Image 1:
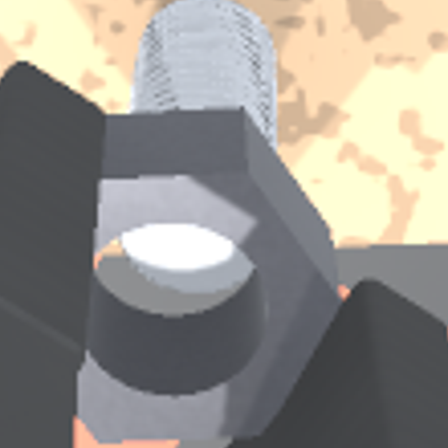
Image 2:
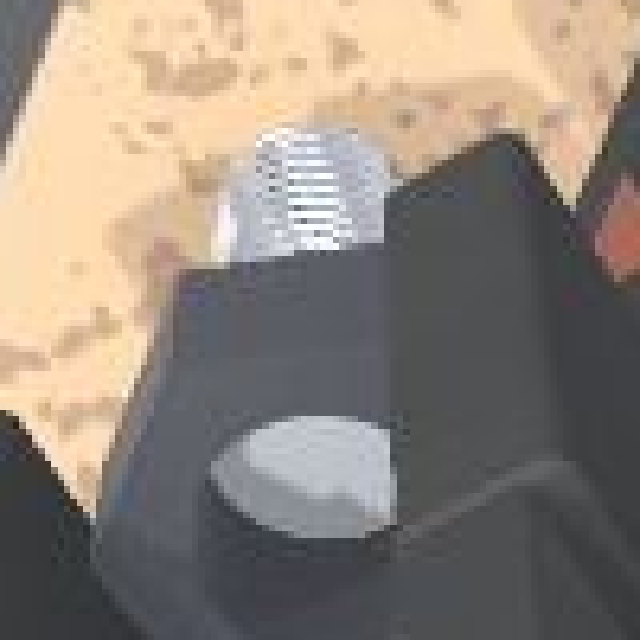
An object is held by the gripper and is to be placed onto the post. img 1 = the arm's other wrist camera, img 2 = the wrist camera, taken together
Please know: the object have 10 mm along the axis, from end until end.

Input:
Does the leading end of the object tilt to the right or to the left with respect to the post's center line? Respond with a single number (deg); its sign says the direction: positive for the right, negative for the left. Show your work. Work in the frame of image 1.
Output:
Leading end at (172, 235)
10 mm back along its center line: (171, 309)
If it were straight, that would be at (166, 310)
The difference has a component of 5.3 px to the right
At about 15.34 px/mm, that's 5.3 / 15.34 = 0.3 mm
Its rear end leans asin(0.3 / 10) = 2° that way, so its leading end points to the left
Final answer: -2
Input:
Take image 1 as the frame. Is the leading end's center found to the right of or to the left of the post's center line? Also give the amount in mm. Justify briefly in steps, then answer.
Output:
Leading end at (172, 235), post at (195, 223)
Gap along the axis ≈ 1.5 mm
Pushed straight on, it lands at (173, 225)
Its miss has a component of 22.2 px to the left
Scale that way ≈ 14.13 px/mm
Offset = 22.2 / 14.13 = 1.6 mm
Final answer: 1.6 mm left
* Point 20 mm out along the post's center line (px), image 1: (185, 383)
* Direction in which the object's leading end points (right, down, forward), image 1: [0.03, -0.27, 0.96]
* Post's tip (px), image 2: (312, 440)
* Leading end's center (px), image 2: (323, 426)
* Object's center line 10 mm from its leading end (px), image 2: (321, 536)
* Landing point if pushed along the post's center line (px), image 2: (323, 413)
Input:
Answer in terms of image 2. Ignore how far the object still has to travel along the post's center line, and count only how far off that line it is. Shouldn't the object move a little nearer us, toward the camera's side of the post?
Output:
No
